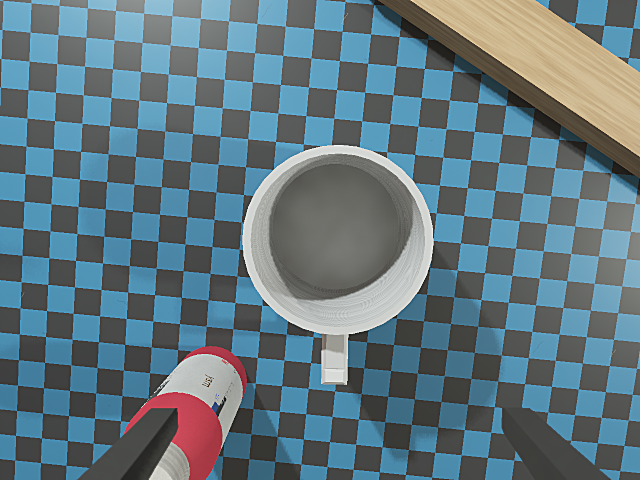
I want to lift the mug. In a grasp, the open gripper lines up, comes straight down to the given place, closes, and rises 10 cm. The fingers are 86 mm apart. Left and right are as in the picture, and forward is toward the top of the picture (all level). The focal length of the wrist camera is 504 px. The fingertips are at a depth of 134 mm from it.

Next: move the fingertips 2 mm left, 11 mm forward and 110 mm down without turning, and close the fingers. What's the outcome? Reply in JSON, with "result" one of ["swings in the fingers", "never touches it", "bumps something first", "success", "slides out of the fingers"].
{"result": "success"}

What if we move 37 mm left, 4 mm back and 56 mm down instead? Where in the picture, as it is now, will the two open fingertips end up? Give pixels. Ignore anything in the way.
(123, 360) and (350, 359)

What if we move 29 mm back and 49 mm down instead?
(220, 433) and (453, 433)
